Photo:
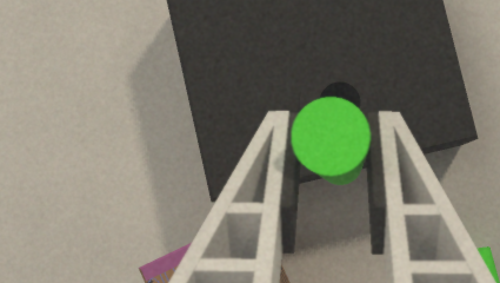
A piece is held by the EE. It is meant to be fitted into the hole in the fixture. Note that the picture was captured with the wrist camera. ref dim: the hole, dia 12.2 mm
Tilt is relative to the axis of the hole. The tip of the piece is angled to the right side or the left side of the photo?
It is angled to the right side.

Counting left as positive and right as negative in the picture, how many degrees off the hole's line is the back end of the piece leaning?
2°

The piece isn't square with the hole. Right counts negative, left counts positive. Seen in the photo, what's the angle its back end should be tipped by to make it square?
-2°

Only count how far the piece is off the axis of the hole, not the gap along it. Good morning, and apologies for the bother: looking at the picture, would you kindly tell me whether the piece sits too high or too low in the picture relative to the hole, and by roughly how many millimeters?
Too low, by 20 mm

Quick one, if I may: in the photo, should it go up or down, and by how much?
Up, 20 mm

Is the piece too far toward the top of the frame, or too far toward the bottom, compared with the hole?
Too far toward the bottom
